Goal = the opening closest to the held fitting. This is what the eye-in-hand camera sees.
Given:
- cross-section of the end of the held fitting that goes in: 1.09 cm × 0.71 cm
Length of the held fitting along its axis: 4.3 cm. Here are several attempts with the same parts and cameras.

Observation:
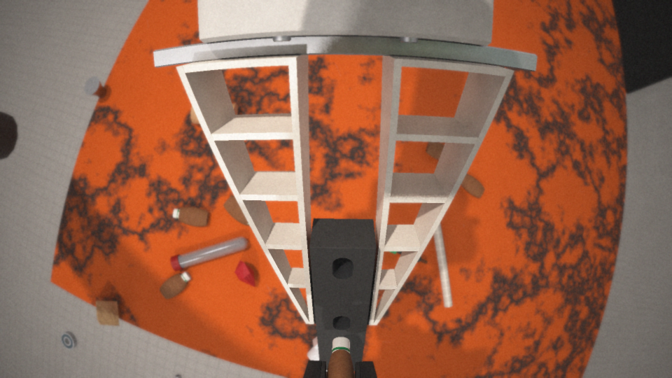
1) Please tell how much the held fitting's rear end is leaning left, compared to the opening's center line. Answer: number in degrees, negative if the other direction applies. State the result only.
0
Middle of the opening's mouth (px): (341, 323)

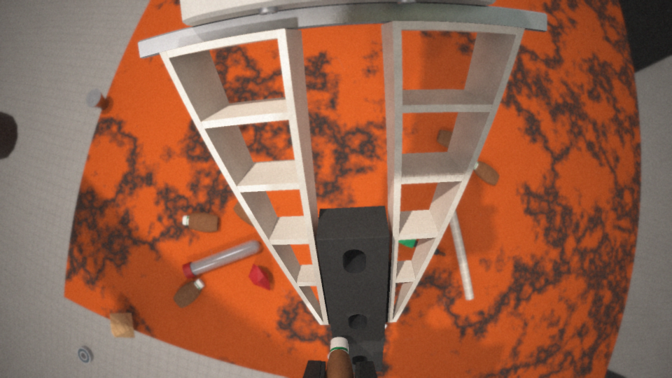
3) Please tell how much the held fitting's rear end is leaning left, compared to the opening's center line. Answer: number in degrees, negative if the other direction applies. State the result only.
-2
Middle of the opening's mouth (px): (357, 322)

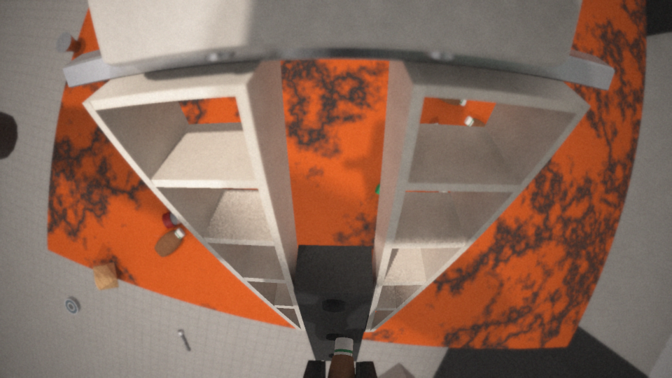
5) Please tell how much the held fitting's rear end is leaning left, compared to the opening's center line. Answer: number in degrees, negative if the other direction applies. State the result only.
+3
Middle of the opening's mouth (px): (335, 337)

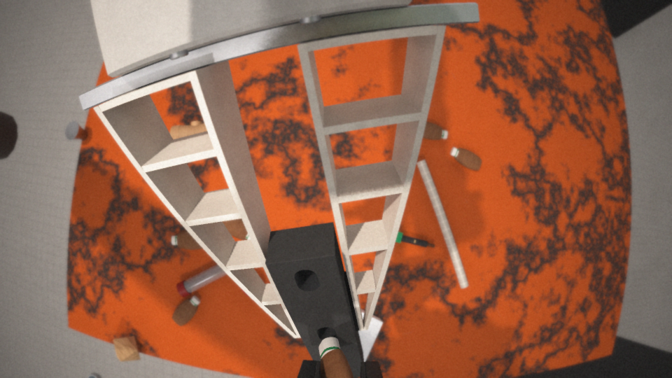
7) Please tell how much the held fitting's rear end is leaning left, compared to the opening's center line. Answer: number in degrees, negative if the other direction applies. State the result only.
-8
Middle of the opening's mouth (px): (327, 334)

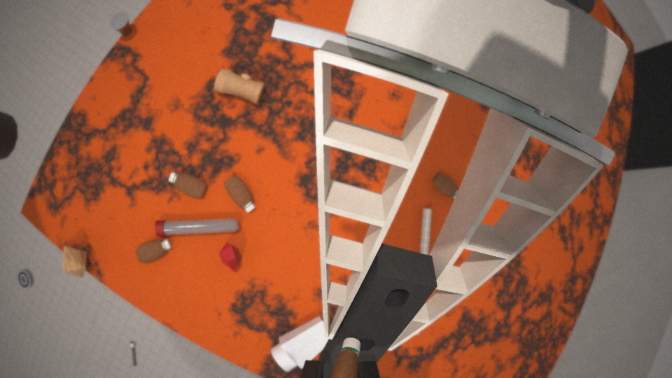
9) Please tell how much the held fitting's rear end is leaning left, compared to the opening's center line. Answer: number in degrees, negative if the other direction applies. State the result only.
+7
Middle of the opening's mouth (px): (364, 345)

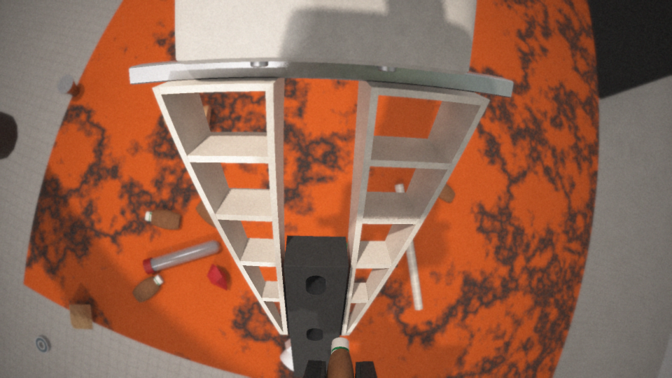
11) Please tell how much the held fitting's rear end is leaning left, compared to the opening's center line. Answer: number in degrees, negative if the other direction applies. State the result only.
+3
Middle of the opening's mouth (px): (314, 334)
